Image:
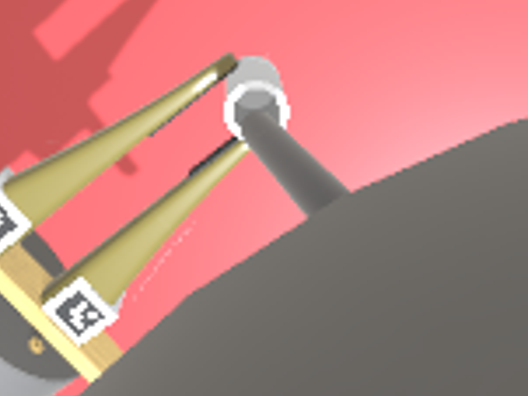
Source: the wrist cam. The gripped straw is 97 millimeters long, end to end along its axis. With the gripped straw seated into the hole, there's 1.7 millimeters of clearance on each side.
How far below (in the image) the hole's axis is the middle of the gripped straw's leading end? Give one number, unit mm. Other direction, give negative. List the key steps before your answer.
Tip at (257, 129), hole at (256, 112)
Gap along the axis ≈ 8.3 mm
Pushed straight in, it lands at (256, 120)
Its miss has a component of 8.3 px down in the image
Scale that way ≈ 3.88 px/mm
Offset = 8.3 / 3.88 = 2.1 mm
=> 2.1
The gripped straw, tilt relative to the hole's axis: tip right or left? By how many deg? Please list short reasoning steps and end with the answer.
Tip at (257, 129)
50 mm back along its center line: (310, 185)
If it were straight, that would be at (266, 196)
The difference has a component of 44.1 px right
At about 5.29 px/mm, that's 44.1 / 5.29 = 8.3 mm
Its back end leans asin(8.3 / 50) = 10° that way, so its tip points left
=> left, 10°
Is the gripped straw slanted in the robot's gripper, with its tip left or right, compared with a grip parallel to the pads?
left
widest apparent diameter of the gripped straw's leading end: 37 px
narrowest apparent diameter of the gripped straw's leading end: 35 px
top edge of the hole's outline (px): (256, 88)
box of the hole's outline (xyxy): [232, 88, 281, 136]
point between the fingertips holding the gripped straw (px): (368, 246)
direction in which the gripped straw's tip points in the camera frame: [-0.17, -0.25, 0.95]
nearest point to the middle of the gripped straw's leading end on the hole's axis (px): (257, 120)
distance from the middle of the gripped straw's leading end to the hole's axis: 2.1 mm
